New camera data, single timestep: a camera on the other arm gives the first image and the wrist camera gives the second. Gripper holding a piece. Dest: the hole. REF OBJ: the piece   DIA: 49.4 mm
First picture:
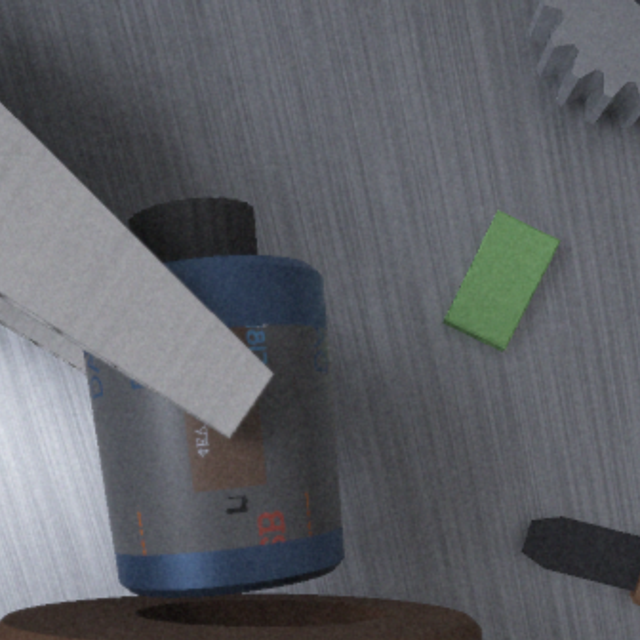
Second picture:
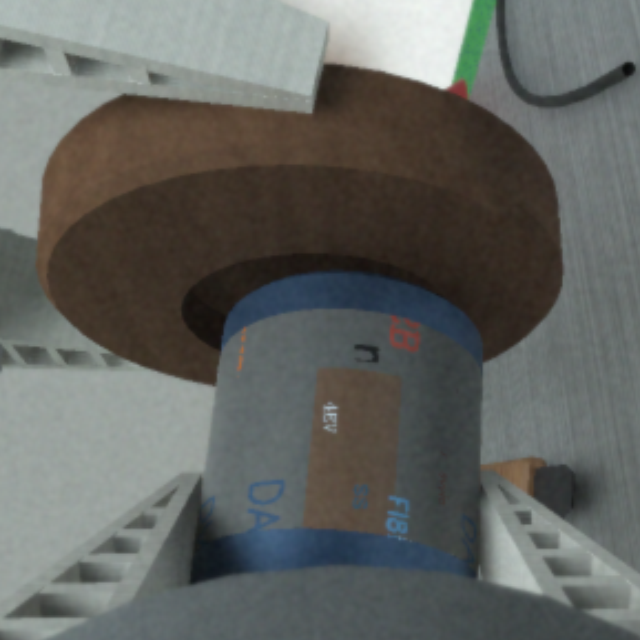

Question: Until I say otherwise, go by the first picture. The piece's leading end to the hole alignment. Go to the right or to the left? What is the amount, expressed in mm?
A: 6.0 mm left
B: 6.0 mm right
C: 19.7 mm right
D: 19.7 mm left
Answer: B

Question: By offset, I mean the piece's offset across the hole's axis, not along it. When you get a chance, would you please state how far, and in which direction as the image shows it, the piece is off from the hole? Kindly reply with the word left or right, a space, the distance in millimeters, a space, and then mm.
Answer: left 6.0 mm

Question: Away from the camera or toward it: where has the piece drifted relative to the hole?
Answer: Away from it

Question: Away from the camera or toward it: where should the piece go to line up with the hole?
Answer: Toward it

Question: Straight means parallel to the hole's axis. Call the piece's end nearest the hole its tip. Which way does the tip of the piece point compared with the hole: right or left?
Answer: Right

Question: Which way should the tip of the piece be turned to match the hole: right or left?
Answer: Left

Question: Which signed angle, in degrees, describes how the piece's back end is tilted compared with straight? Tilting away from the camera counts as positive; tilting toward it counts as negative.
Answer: -5°

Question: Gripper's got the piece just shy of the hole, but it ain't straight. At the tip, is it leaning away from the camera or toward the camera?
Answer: Away
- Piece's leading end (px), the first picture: (232,576)
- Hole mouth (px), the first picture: (260,611)
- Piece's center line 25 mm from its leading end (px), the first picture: (219,459)
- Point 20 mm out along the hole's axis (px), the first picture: (261,515)
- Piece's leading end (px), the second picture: (354,339)
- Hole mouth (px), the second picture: (316,319)
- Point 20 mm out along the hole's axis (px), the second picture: (317,414)
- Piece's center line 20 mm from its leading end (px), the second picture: (347,433)
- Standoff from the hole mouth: 6.9 mm
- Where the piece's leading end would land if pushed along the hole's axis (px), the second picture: (354,306)
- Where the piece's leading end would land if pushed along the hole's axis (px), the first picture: (233,607)

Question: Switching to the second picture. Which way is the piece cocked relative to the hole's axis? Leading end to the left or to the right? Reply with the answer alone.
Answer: Right

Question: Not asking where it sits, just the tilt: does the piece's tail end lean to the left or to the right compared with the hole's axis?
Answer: Left

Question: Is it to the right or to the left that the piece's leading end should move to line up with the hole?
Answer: Left

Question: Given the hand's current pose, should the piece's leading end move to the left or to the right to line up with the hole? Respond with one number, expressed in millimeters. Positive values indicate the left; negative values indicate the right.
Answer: 7.4
